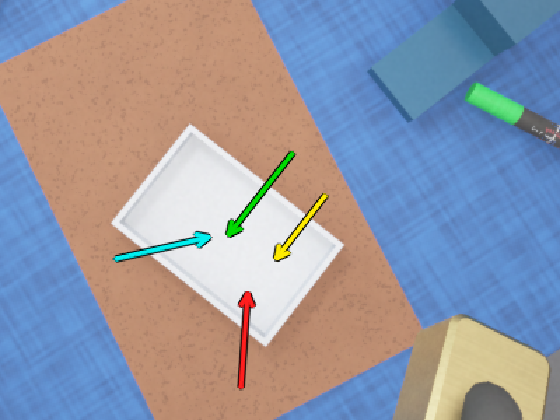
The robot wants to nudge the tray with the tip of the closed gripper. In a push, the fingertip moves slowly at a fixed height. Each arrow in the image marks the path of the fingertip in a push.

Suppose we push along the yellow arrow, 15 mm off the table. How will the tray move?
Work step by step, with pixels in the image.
The push goes from (324, 195) to (276, 258).
In the image, it goes mostly down.
The center of mass is at (228, 232).
The push's line passes right of the center of mass.
Pushing down, right of the center of mass, turns it clockwise.
Answer: It slides, and turns clockwise by about 20° (seen from above).
